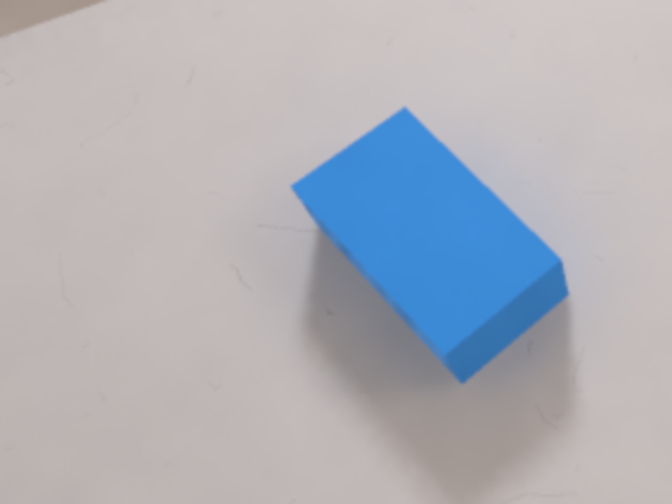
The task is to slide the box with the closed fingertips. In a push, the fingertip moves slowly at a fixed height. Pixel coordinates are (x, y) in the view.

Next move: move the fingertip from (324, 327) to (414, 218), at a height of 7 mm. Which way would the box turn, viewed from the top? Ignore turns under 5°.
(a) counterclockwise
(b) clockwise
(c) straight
b
